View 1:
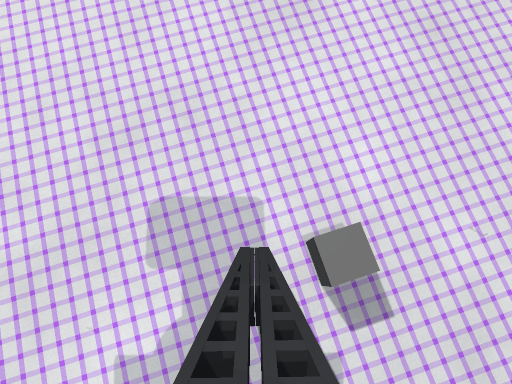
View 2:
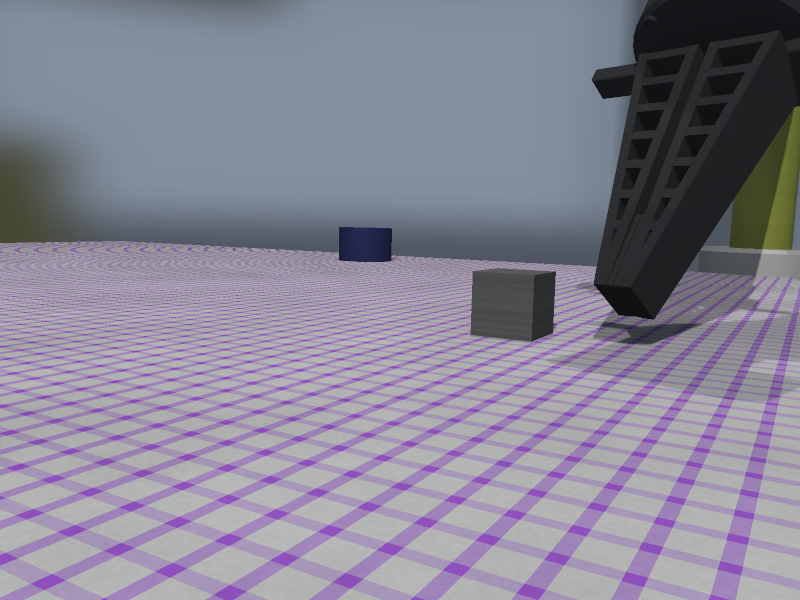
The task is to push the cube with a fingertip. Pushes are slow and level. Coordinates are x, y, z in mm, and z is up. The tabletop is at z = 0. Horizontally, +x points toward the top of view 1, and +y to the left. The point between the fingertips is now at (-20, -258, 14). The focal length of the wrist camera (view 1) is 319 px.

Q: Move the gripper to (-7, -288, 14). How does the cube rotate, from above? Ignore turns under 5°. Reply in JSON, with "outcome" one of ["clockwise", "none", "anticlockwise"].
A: {"outcome": "clockwise"}

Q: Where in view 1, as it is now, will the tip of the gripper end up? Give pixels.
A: (323, 236)

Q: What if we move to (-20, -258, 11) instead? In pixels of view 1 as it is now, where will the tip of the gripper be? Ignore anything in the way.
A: (254, 266)

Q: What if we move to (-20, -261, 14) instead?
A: (260, 265)

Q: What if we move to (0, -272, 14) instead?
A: (285, 218)

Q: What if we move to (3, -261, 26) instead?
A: (261, 206)
